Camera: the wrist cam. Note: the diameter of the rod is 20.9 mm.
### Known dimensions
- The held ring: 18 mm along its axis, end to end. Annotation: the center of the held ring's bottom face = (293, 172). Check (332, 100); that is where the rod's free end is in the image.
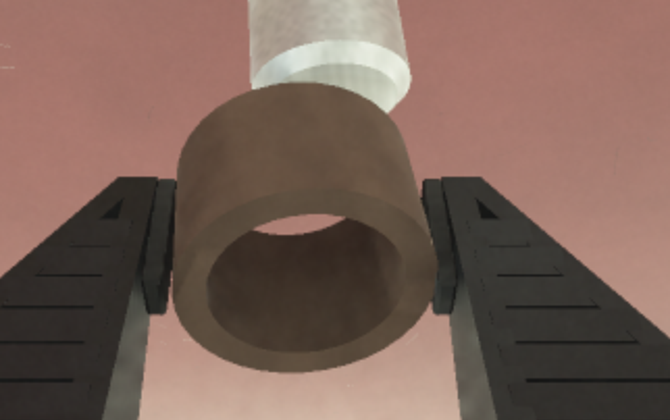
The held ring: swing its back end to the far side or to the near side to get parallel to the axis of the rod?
Far side

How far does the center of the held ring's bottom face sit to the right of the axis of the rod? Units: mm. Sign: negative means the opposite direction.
-6

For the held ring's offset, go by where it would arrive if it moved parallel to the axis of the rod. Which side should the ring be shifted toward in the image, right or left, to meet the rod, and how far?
Right, 6 mm

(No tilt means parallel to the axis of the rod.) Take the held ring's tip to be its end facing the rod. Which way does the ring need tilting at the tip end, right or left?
Right

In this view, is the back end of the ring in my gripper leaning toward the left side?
No

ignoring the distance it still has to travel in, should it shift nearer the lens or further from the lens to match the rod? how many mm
nearer the lens, 5 mm

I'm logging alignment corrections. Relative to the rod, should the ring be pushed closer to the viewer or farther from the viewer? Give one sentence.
It should be pushed closer to the viewer.
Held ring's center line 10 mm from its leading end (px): (300, 232)
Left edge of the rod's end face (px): (267, 105)
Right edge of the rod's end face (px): (397, 94)
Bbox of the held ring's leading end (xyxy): [177, 80, 407, 253]
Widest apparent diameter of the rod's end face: 130 px
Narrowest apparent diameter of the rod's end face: 69 px
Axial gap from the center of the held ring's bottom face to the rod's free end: 7 mm
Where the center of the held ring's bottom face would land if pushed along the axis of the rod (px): (289, 124)
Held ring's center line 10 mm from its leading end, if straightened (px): (298, 248)
